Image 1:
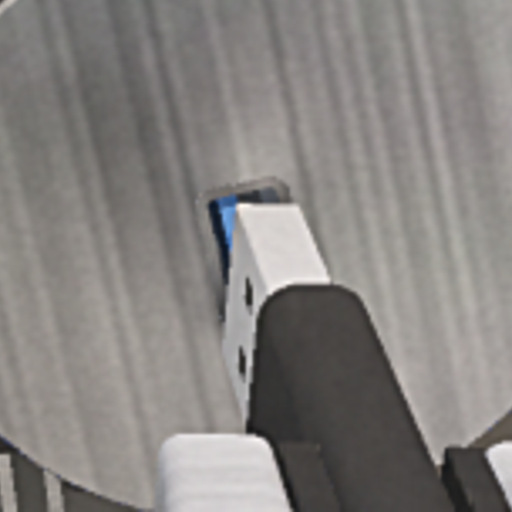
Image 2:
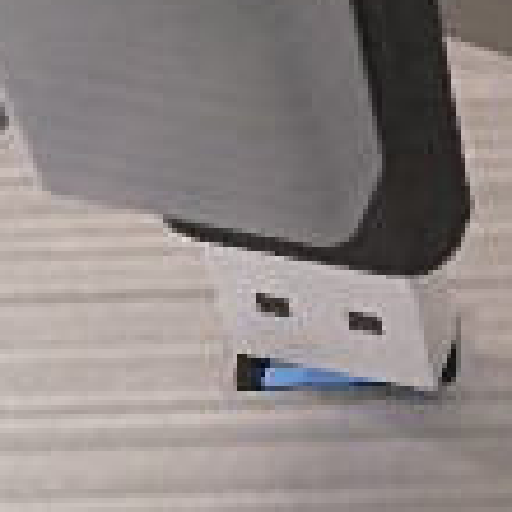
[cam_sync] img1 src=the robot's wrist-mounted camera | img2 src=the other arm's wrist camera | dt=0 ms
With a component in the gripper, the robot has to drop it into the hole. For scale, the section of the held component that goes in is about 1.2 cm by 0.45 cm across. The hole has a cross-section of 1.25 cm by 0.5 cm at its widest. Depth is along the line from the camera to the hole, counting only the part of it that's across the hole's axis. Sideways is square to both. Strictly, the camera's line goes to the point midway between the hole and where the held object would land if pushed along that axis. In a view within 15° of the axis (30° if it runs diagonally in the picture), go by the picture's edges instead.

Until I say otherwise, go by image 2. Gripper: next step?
Twist the component 15.8° anticlockwise, as seen from its tail end. Then guide it straight in.
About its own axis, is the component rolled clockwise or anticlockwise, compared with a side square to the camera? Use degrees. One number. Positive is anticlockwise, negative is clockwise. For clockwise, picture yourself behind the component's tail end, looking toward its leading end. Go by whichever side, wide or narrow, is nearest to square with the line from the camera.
-28.8
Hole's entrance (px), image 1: [257, 269]
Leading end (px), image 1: [259, 278]
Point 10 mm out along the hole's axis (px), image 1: [291, 362]
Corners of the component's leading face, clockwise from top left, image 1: [235, 201], [299, 203], [284, 354], [221, 352]
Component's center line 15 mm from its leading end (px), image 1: [313, 424]
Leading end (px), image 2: [345, 342]
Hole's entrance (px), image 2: [347, 352]
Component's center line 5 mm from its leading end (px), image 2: [333, 289]
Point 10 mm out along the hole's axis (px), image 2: [324, 244]
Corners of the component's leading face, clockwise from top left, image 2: [258, 291], [459, 330], [435, 393], [231, 354]
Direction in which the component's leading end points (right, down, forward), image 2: [0.02, 0.59, 0.80]
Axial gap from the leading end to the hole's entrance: 1.1 mm
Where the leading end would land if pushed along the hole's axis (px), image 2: [348, 353]
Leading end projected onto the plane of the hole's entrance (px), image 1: [256, 269]
